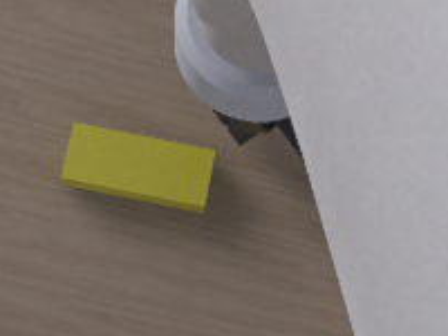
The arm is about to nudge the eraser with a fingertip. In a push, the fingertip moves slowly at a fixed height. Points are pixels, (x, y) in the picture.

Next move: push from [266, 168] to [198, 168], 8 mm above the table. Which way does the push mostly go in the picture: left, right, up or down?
left

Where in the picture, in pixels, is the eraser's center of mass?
[138, 167]

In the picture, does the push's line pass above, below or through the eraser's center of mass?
Through it

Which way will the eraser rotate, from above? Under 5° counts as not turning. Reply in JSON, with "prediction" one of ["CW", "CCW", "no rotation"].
{"prediction": "no rotation"}
